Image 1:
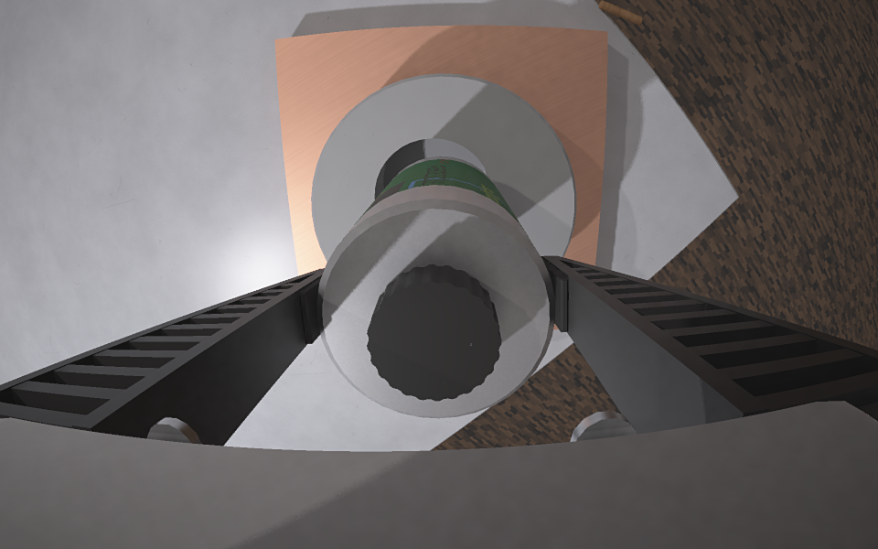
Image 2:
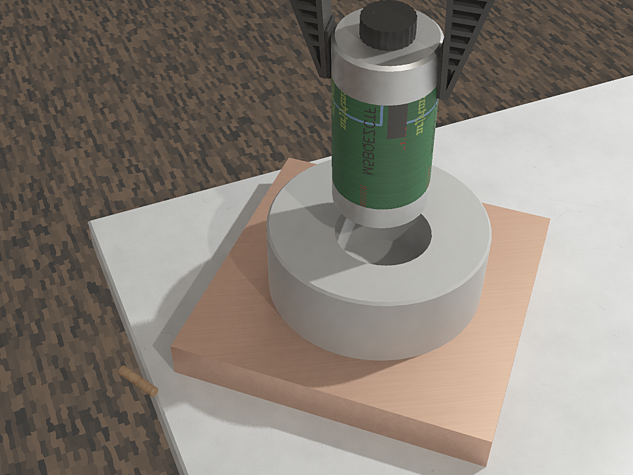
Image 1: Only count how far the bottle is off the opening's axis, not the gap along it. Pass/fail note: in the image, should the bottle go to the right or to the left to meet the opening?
To the left
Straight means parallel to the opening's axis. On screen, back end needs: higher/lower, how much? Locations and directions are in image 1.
Lower, 4°
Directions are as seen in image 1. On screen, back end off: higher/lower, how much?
Higher, 4°
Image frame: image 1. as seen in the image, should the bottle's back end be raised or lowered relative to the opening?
it should be lowered.
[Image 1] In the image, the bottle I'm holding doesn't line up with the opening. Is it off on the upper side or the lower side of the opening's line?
lower
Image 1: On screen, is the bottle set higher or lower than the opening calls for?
lower
